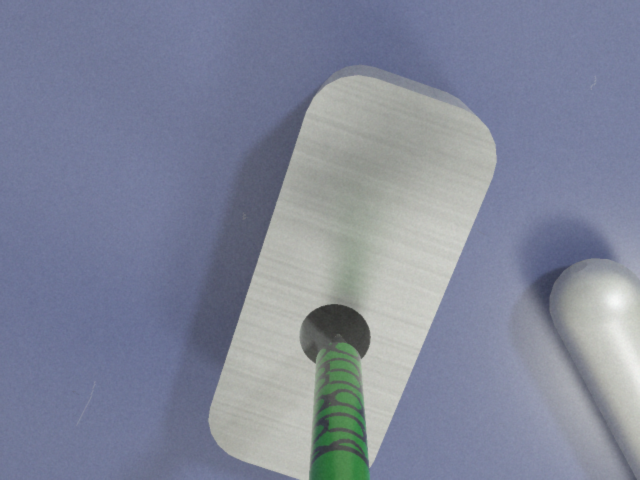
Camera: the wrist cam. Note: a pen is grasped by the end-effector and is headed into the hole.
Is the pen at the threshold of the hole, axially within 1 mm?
Yes
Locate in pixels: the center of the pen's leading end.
(338,335)
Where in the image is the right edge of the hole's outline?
(370,341)
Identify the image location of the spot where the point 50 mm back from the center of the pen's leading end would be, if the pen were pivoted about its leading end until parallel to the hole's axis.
(326,451)
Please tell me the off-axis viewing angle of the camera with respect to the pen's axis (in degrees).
23°
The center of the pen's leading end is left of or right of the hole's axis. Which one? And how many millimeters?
Right, 0.8 mm
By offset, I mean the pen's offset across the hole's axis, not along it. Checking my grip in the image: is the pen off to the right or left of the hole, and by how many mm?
Right, 0.8 mm
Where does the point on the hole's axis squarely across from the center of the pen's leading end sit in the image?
(334,337)
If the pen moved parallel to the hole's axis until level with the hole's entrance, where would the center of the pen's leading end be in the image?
(338,335)
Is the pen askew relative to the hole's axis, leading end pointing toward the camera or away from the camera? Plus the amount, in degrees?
Away, 2°
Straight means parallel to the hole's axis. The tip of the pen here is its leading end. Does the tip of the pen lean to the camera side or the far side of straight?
It leans to the far side, by 2°.
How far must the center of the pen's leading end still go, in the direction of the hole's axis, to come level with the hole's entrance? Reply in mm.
0.2 mm
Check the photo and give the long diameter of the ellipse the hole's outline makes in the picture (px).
72 px
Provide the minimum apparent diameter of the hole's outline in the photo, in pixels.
65 px
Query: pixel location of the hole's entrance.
(334,337)
